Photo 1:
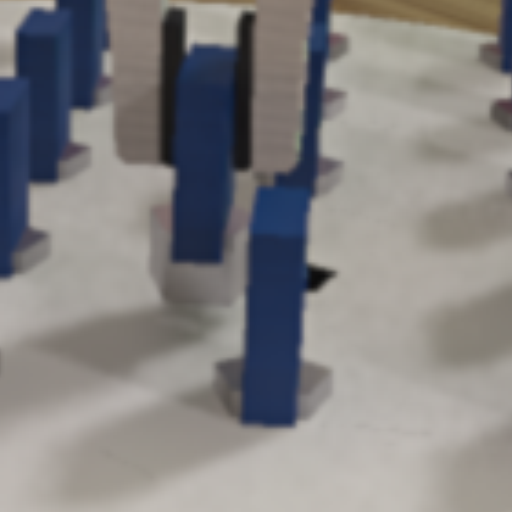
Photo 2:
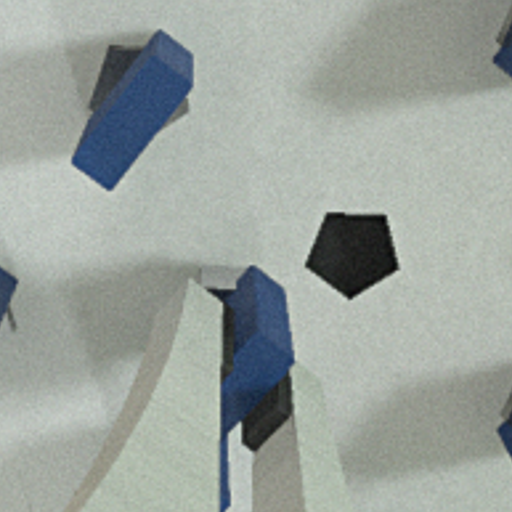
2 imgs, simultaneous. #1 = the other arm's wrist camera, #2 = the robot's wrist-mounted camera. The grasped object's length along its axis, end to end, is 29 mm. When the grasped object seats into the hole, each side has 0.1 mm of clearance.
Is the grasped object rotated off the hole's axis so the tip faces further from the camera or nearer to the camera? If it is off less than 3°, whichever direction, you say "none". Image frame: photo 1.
none

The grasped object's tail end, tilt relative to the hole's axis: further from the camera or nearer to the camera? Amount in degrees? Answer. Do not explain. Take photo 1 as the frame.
Nearer, 2.1°

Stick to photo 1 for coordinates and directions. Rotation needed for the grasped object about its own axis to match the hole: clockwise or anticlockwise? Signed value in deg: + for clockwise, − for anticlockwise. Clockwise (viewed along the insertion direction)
-1.4

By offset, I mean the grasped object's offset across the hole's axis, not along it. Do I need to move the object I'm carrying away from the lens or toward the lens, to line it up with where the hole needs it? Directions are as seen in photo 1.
I need to move it away from the lens.

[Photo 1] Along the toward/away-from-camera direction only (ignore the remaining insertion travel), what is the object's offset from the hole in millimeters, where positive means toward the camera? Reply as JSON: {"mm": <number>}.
{"mm": 15.7}

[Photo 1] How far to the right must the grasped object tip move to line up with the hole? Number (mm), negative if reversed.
11.0
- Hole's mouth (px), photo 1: (285, 274)
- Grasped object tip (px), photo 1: (200, 287)
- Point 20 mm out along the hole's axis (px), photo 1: (293, 130)
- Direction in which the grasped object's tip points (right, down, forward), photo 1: [-0.06, 0.90, 0.43]
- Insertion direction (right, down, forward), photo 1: [-0.05, 0.92, 0.40]
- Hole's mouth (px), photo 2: (353, 252)
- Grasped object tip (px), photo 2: (229, 302)
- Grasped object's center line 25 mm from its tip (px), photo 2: (231, 379)
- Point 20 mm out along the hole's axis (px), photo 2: (371, 301)
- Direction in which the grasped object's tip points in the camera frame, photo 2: [0.00, -0.34, 0.94]
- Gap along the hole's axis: 3.5 mm
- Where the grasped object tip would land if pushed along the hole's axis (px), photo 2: (229, 294)
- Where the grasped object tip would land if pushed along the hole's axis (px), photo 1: (199, 313)

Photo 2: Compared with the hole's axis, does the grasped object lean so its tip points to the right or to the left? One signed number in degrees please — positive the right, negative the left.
1.2

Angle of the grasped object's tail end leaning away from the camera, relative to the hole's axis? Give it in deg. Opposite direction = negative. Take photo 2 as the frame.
1.8

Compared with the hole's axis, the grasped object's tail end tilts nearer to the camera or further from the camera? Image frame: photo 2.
Further
